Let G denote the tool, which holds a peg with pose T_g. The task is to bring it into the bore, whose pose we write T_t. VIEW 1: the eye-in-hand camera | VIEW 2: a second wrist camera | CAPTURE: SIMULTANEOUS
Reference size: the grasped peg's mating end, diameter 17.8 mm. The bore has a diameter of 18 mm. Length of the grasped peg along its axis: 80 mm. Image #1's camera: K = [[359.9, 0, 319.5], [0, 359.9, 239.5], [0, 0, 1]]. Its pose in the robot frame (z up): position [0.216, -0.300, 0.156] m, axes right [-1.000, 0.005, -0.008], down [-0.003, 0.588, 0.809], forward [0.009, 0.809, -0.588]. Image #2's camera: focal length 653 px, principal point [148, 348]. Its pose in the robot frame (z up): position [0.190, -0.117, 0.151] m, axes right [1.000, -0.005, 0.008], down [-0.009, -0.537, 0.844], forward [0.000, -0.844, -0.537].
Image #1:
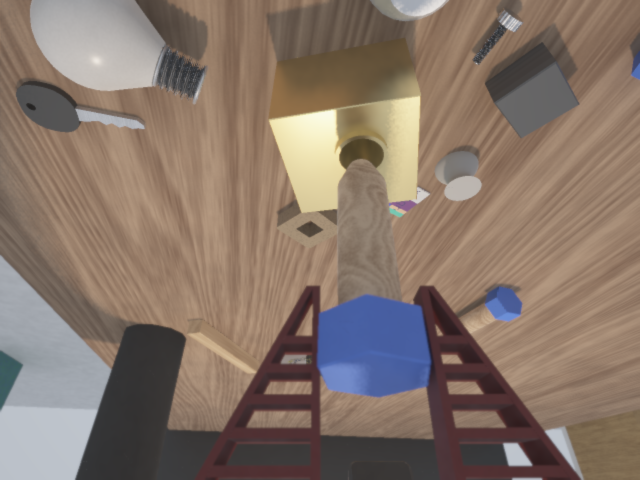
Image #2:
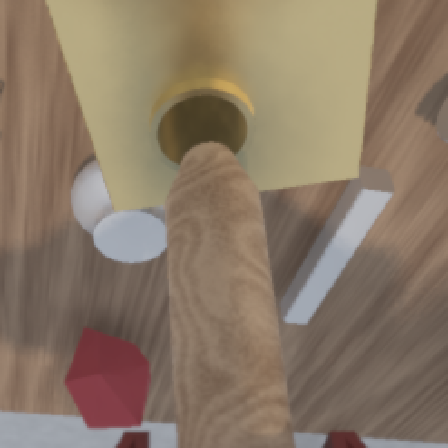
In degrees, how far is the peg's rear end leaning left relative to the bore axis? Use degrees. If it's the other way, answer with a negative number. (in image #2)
-1
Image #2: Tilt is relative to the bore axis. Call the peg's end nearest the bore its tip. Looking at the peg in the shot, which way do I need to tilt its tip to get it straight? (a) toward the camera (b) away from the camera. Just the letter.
b
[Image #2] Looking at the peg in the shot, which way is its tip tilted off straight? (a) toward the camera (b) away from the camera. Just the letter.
a
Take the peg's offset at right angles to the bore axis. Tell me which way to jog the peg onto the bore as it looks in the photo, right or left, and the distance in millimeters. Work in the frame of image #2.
Left, 0.8 millimeters
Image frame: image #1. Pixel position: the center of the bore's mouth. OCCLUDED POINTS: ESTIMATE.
[361, 157]
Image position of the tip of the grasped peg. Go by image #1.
[360, 169]
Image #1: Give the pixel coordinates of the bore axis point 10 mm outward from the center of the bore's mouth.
[362, 174]
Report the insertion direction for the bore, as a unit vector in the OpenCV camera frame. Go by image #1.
[0.01, -0.81, 0.59]
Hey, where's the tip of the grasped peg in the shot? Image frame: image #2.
[208, 161]
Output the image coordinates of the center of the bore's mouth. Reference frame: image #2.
[202, 134]
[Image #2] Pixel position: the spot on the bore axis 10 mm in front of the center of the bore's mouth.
[204, 169]
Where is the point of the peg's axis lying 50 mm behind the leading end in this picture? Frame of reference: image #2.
[231, 401]
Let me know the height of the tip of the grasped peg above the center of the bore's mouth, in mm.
7.5 mm
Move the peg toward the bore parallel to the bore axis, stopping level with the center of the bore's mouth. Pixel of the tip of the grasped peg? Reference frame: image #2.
[205, 135]
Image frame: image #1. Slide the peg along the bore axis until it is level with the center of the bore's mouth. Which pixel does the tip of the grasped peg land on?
[359, 156]
